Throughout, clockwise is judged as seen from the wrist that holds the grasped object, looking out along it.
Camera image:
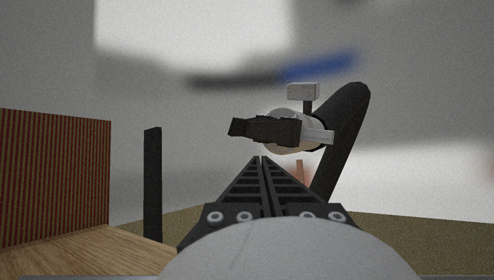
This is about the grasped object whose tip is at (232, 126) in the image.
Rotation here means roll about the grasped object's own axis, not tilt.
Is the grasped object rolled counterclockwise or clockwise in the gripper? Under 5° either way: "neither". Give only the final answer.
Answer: counterclockwise
